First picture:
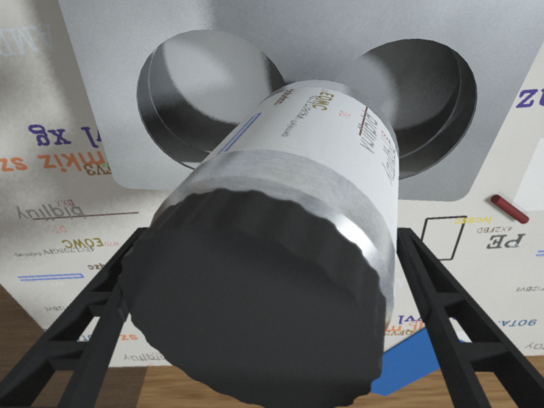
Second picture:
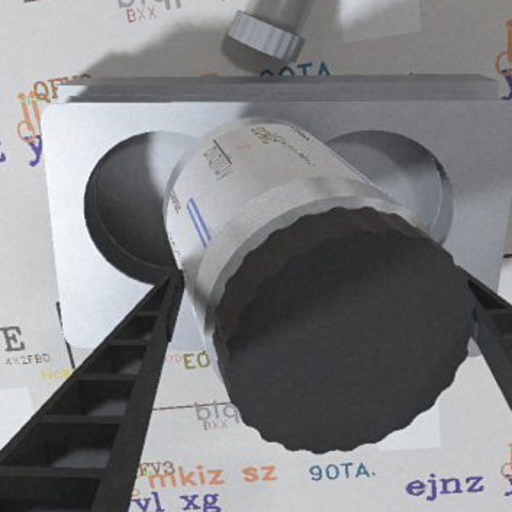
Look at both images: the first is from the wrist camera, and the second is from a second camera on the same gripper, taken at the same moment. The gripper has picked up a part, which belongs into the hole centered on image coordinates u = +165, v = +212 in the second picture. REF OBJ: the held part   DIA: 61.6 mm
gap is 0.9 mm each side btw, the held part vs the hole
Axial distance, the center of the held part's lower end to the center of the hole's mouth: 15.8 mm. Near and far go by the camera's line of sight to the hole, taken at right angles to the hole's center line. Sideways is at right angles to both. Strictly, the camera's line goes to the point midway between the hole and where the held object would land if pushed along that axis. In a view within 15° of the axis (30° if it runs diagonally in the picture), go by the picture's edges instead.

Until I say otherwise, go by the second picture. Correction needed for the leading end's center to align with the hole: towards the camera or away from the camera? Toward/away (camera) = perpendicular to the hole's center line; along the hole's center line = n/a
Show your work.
The second picture: leading end at [250, 201], hole at [165, 212]
The first picture: leading end at [317, 157], hole at [395, 120]
Let g be the gap along the axis, d the offset away from the second picture's camera, and s the offset to the right in the second picture
s ≈ 29.3 mm
In the second picture it looks -14.8 mm out along the axis: 0.37 g + 0.92 d - 0.16 s = -14.8
In the first picture it looks -2.1 mm out along the axis: 0.52 g - 0.53 d - 0.67 s = -2.1
Solving: g = 16.0 mm, d = -17.4 mm
Answer: Away
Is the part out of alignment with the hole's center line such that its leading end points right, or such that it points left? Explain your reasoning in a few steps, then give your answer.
Leading end at [250, 201]
50 mm back along its center line: [299, 271]
If it were straight, that would be at [248, 262]
The difference has a component of 52.5 px right
At about 3.7 px/mm, that's 52.5 / 3.7 = 14.2 mm
Its rear end leans asin(14.2 / 50) = 16° that way, so its leading end points left
Answer: Left
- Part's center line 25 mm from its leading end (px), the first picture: [303, 189]
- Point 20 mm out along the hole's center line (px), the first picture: [408, 144]
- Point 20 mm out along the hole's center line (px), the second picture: [156, 232]
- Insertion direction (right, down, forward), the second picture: [0.07, -0.31, 0.95]
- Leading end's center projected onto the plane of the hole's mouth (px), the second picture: [251, 187]
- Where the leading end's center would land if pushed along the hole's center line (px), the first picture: [314, 138]
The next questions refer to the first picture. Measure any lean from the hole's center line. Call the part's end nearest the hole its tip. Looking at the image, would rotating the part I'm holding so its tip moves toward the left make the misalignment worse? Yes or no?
No
